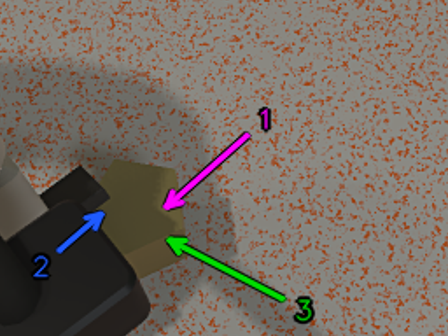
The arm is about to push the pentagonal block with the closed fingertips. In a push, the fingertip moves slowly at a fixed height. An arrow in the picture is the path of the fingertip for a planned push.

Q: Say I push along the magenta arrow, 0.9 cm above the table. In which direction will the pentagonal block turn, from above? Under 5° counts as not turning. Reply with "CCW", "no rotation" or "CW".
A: no rotation
